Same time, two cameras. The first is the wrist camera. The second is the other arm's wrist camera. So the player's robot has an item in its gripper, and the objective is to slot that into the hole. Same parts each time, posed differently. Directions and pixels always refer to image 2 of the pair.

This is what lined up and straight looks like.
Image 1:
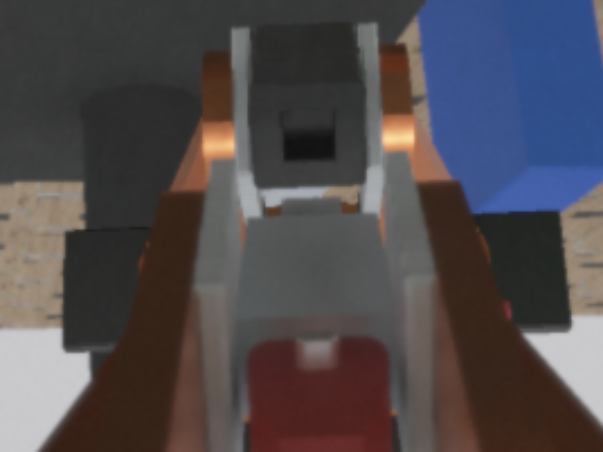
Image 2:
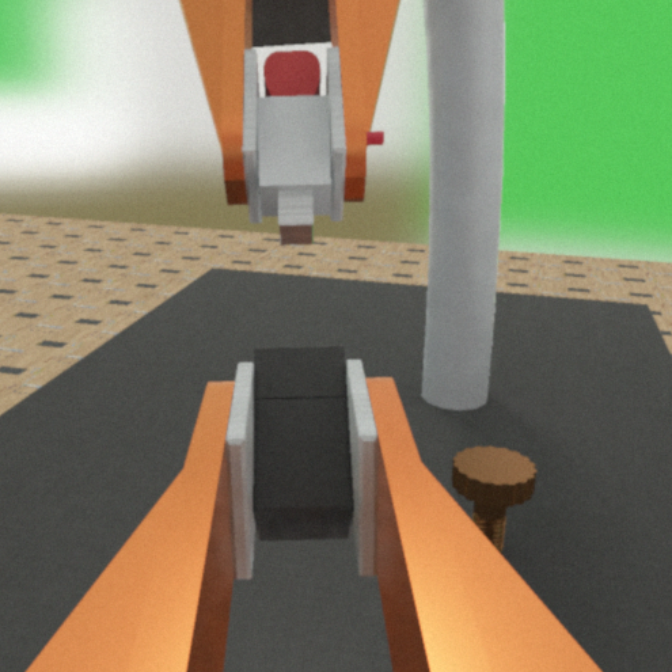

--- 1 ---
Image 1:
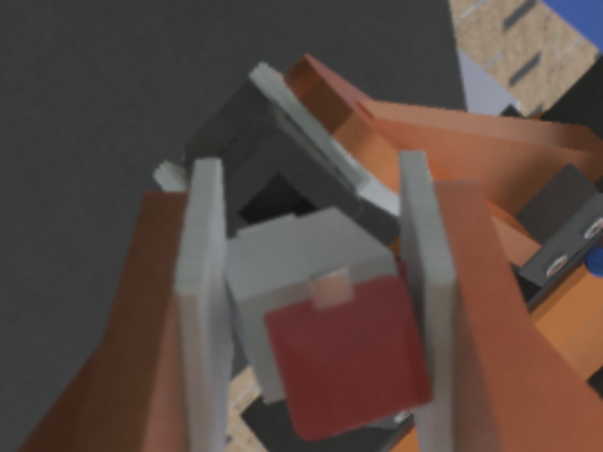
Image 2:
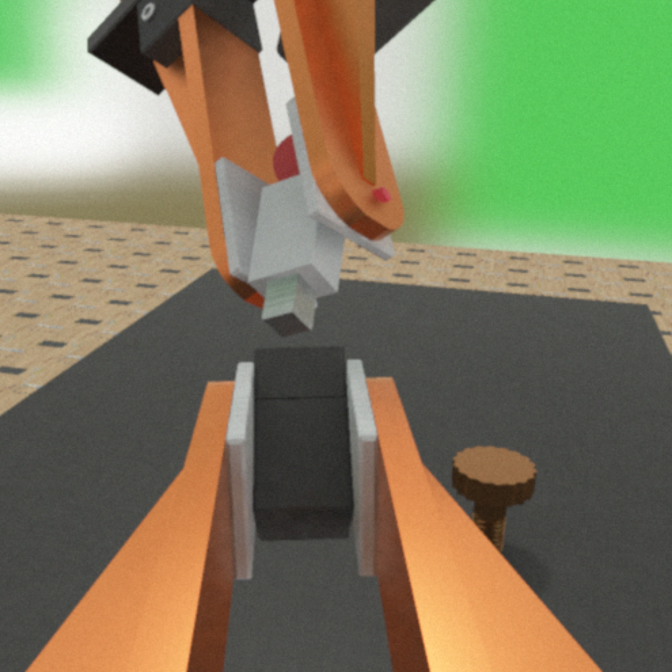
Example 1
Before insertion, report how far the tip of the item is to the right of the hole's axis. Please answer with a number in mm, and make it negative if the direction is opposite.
-1.8
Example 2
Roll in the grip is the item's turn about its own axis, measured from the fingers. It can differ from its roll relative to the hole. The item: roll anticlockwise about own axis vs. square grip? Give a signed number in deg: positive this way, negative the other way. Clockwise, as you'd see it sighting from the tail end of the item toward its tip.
13
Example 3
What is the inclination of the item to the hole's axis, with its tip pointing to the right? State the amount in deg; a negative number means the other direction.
-8
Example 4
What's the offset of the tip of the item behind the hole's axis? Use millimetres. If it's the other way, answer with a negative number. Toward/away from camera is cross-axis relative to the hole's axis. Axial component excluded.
0.2

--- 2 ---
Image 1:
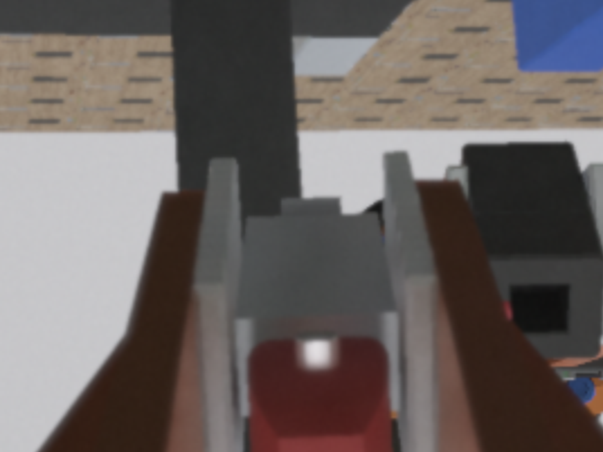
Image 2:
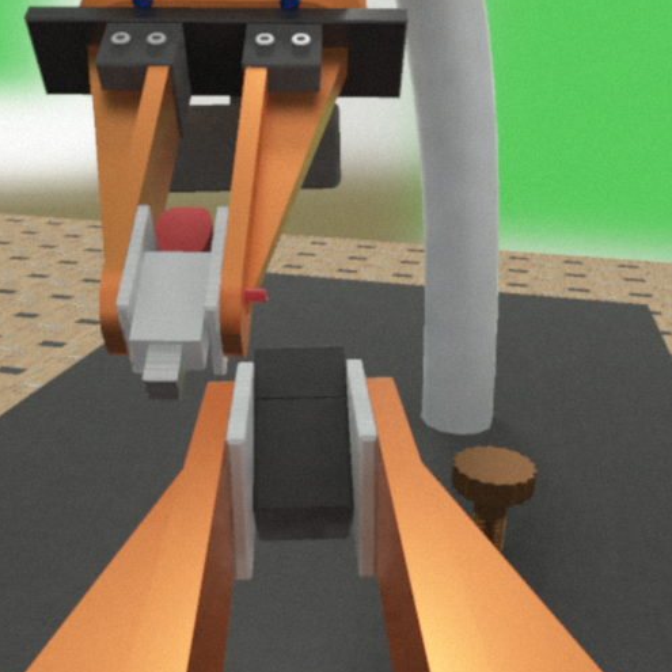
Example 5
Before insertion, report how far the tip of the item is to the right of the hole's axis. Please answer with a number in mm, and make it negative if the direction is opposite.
-21.1
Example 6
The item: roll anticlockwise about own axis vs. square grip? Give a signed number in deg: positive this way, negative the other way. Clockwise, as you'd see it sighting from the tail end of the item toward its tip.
0
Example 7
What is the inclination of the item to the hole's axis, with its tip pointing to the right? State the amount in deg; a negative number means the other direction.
-4
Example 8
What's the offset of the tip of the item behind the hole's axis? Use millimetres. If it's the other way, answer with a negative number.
15.0

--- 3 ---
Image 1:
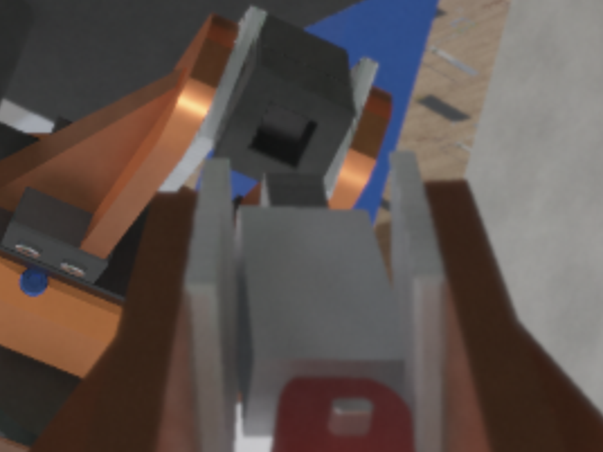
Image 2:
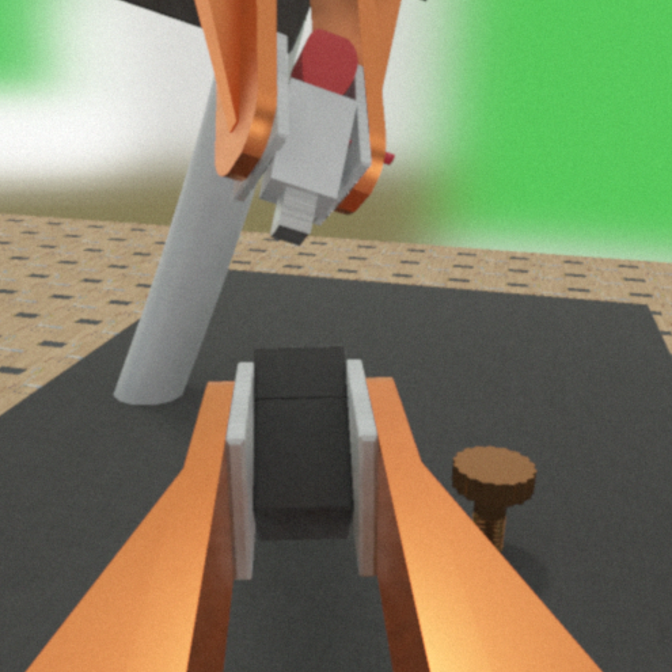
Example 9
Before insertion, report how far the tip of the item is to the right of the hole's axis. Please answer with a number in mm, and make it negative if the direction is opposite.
-1.1
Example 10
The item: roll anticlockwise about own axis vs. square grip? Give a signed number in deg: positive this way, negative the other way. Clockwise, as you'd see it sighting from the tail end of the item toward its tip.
-10
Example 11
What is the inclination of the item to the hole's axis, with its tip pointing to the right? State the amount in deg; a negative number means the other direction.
-11
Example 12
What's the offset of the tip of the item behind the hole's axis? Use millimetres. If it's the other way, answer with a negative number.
3.8

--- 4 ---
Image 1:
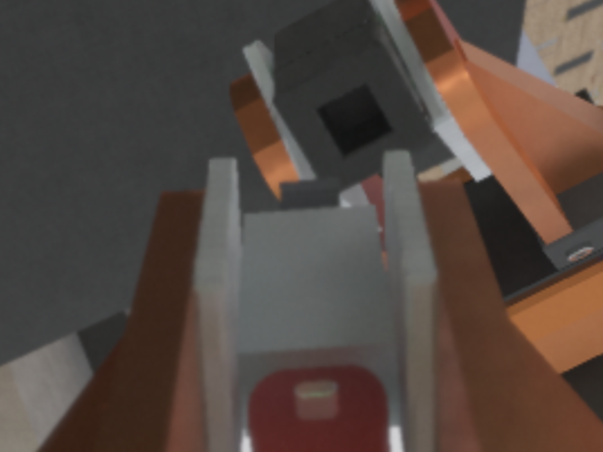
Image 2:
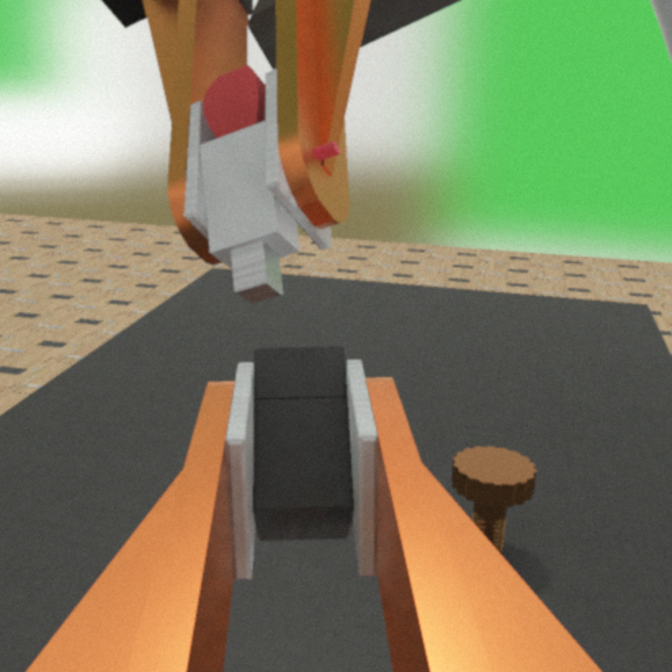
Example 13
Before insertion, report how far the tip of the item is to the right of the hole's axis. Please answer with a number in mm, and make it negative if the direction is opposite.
-6.0
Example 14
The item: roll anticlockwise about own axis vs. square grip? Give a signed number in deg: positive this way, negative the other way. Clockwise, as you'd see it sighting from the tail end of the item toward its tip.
2
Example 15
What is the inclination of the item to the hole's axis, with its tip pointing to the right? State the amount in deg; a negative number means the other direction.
5
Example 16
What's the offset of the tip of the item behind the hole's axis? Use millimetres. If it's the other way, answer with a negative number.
-1.0

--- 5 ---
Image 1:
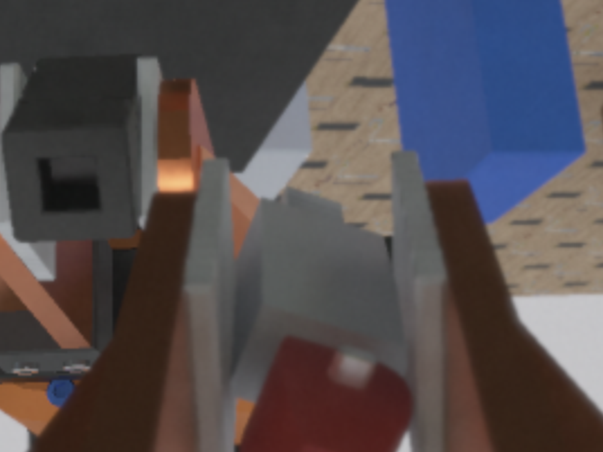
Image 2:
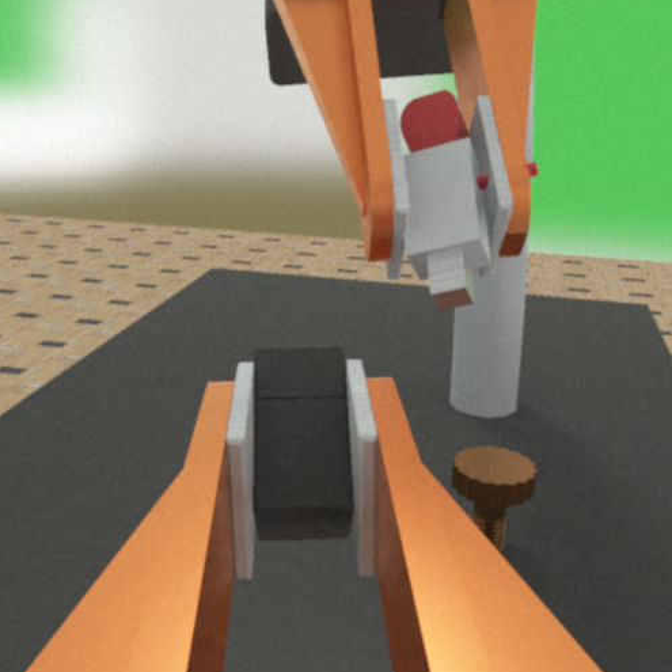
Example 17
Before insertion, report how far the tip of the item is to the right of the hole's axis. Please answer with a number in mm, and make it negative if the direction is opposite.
23.8
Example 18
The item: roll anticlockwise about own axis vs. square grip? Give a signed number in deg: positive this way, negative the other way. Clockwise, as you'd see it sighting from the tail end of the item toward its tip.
-23
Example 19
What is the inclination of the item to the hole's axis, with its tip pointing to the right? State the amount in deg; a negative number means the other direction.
-2
